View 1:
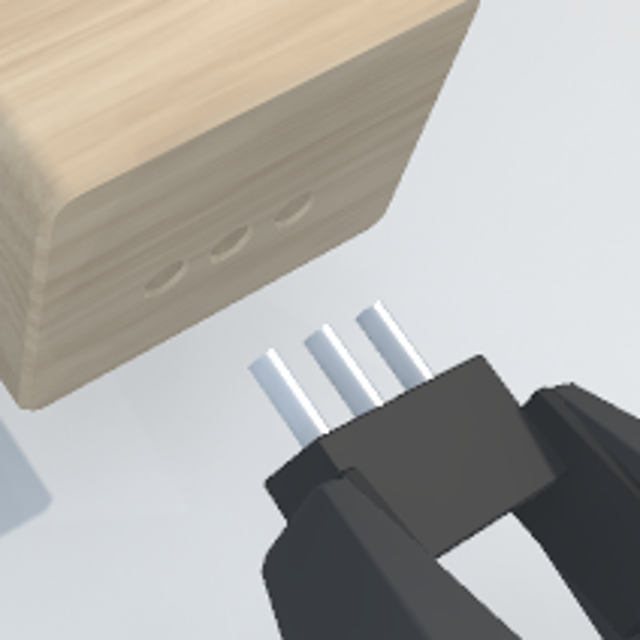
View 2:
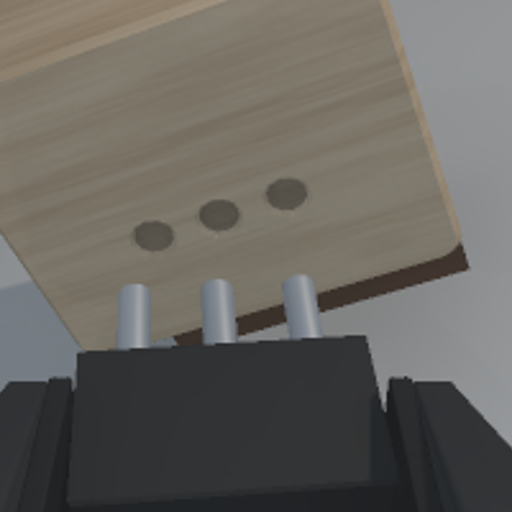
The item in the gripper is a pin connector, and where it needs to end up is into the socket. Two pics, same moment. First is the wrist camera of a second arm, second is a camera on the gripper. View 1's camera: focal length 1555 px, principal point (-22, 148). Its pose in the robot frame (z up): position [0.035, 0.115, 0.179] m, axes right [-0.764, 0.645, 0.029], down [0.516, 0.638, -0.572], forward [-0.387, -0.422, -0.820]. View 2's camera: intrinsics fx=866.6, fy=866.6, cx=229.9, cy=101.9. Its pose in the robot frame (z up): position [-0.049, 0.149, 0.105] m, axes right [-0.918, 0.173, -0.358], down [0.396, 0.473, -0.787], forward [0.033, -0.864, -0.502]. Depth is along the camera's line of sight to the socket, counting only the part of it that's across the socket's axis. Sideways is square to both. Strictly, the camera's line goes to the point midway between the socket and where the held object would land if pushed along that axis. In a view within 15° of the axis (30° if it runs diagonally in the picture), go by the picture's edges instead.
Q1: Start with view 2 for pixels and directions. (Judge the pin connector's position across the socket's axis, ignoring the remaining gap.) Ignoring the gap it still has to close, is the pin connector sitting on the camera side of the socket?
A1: Yes
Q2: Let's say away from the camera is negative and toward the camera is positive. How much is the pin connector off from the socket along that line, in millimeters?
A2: +1.7 mm
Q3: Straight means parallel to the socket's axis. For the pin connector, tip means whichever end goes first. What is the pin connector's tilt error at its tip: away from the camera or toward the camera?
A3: The tip is off by 7.5° toward the camera.
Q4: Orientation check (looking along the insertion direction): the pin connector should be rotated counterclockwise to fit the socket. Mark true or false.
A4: True
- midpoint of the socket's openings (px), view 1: (232, 243)
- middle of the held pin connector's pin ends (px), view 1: (317, 333)
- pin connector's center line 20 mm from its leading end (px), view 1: (446, 517)
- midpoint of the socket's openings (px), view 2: (219, 218)
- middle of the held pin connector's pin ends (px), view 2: (216, 289)
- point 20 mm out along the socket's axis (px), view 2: (222, 358)
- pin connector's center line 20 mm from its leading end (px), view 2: (232, 489)
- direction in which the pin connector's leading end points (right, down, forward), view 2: [-0.08, -0.63, 0.77]
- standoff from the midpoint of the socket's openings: 12.9 mm
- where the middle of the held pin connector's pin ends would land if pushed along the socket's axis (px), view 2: (215, 206)
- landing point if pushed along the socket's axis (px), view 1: (236, 233)
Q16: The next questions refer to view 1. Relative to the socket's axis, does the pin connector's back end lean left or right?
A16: left
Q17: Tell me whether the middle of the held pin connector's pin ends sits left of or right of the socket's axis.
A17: right
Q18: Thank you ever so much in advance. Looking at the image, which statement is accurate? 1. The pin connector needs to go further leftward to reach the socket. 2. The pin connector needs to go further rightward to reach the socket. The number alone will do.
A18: 1
